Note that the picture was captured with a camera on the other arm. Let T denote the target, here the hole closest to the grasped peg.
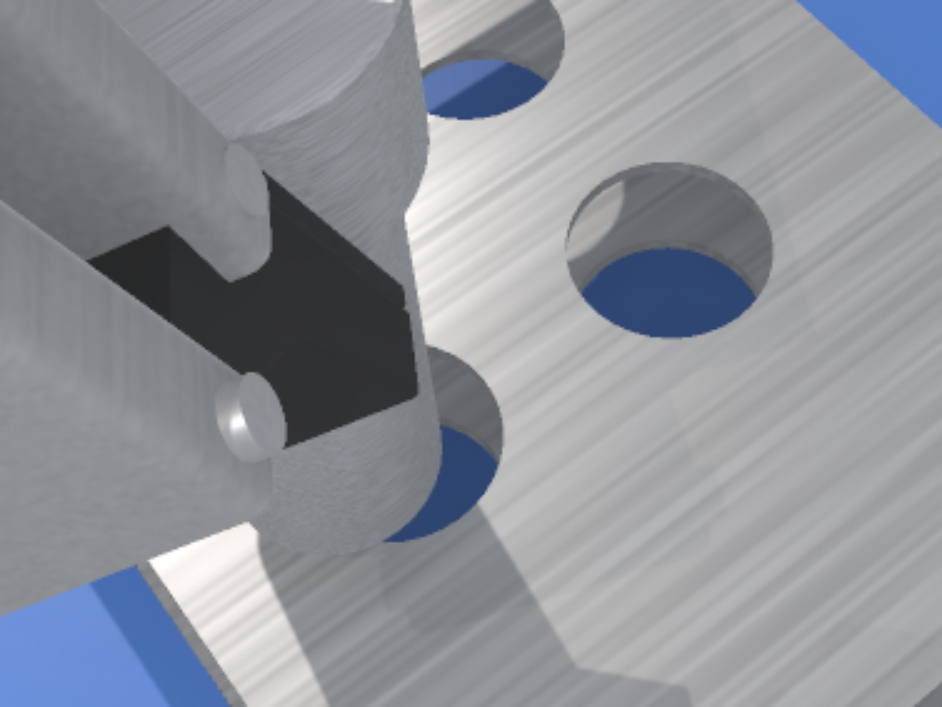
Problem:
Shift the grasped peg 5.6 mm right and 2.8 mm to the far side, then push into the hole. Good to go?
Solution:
Yes. It's already straight, so go ahead.
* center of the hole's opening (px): x=393, y=438
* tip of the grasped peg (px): x=334, y=453
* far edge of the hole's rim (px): x=371, y=345
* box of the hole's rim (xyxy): [284, 342, 503, 542]
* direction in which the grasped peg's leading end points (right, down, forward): [0.06, 0.64, 0.77]
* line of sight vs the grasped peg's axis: 28°
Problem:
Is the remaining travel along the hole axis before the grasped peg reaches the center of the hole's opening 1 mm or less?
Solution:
no
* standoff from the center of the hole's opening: 5.4 mm
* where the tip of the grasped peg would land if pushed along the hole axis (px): x=341, y=480
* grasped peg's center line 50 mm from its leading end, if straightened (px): x=250, y=127
